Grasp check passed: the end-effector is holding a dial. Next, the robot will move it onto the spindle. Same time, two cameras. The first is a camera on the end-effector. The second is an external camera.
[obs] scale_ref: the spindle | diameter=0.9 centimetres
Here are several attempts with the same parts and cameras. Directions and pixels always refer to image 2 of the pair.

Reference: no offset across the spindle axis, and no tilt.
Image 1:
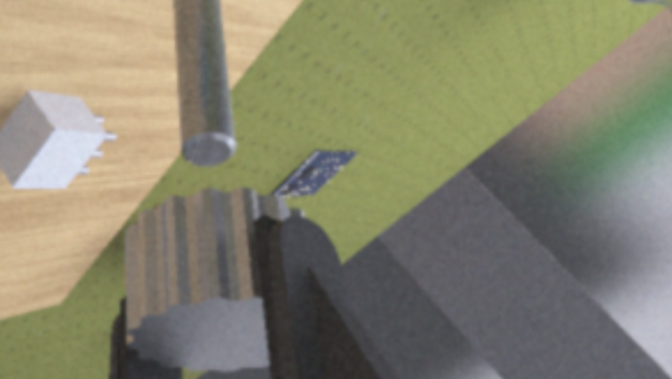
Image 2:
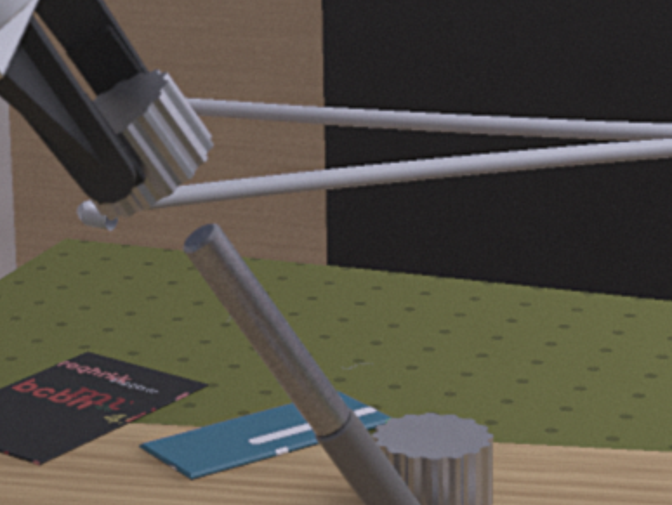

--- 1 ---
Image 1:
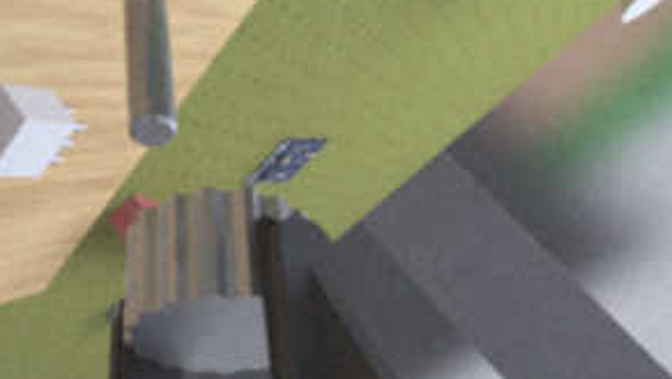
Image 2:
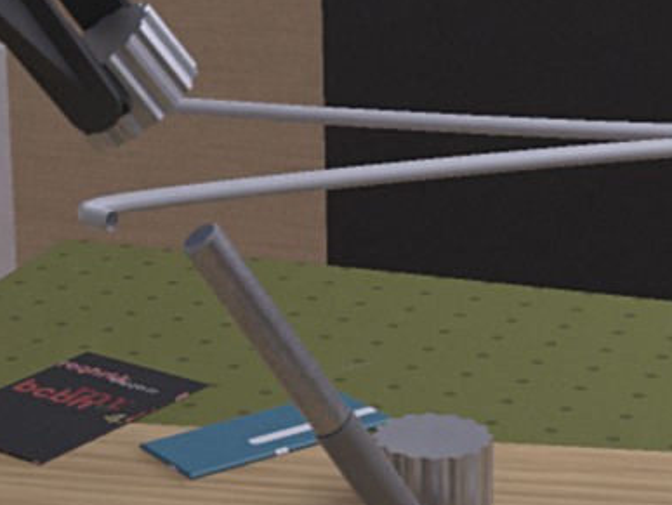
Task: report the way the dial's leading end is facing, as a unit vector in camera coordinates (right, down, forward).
[0.60, 0.75, 0.27]

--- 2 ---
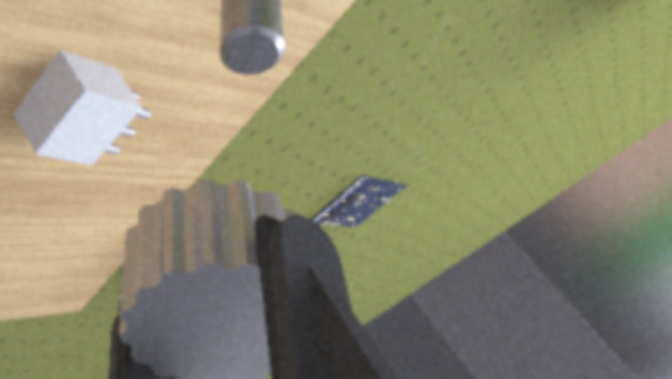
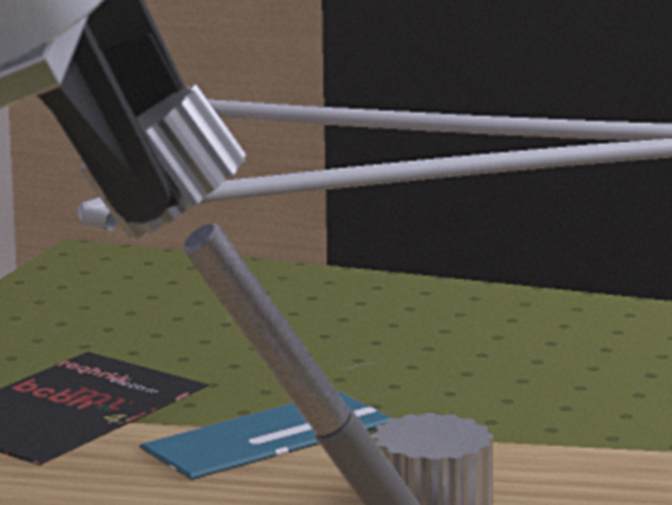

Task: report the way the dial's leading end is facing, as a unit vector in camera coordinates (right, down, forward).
[0.58, 0.81, 0.07]

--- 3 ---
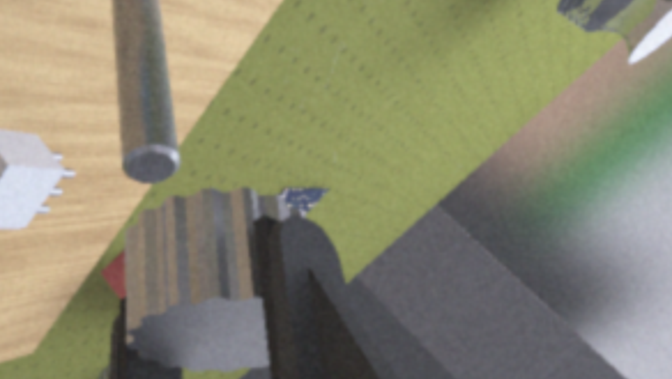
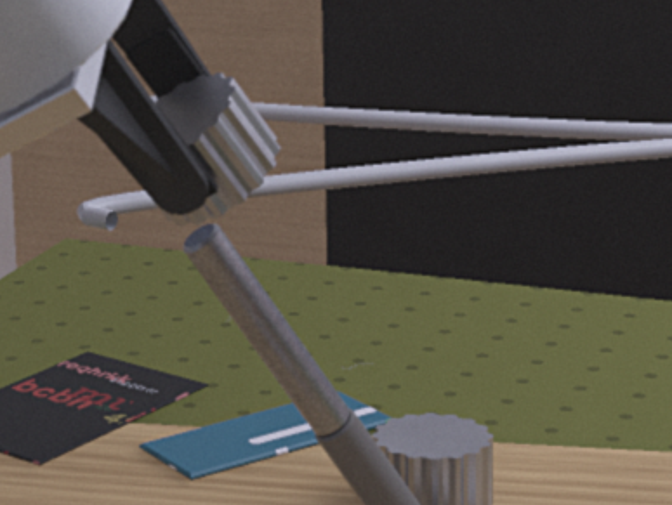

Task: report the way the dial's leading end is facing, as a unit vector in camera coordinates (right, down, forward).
[0.56, 0.75, 0.36]

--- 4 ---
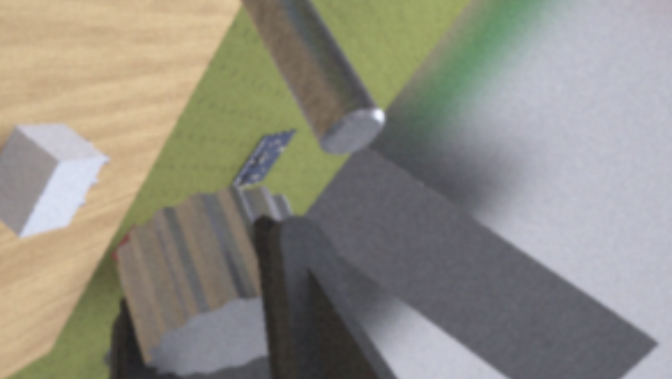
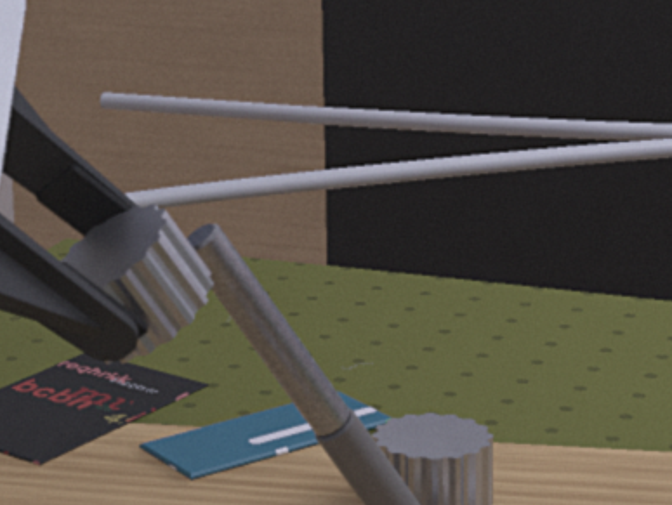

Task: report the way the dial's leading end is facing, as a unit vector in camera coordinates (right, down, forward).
[0.55, 0.78, 0.32]
